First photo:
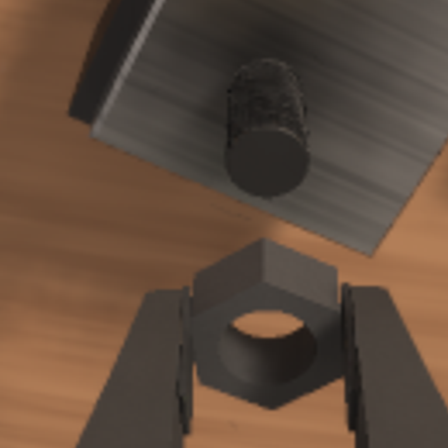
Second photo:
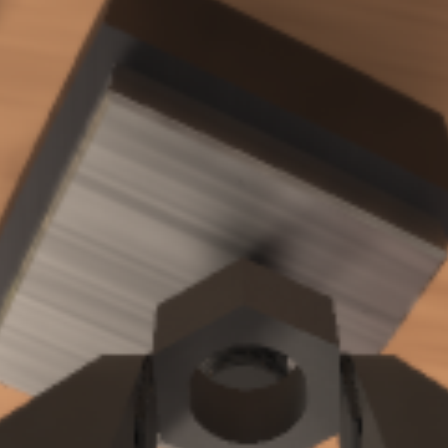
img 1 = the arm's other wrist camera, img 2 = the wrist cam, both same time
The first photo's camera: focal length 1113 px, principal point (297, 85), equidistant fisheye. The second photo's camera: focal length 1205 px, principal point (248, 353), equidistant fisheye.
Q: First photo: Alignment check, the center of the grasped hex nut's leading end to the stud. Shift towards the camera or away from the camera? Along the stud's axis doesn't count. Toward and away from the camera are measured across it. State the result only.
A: towards
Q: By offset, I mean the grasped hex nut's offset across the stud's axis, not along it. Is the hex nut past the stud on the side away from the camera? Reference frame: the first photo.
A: Yes
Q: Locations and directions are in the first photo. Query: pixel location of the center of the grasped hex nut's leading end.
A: (267, 301)
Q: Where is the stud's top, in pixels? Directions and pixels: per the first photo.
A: (267, 163)
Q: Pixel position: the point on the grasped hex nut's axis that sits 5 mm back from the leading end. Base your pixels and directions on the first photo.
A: (267, 329)
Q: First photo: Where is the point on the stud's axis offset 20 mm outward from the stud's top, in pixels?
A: (270, 263)
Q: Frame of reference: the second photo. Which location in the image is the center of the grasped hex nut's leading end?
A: (246, 342)
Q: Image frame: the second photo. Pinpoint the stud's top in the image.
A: (243, 401)
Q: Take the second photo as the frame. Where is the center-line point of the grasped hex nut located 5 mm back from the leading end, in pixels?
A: (247, 373)
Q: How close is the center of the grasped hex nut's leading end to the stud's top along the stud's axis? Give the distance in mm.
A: 9 mm
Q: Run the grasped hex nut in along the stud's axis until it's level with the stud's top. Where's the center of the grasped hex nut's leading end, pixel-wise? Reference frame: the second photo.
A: (246, 293)
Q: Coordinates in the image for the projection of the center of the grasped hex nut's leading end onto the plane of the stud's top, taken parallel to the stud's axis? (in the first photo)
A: (266, 257)
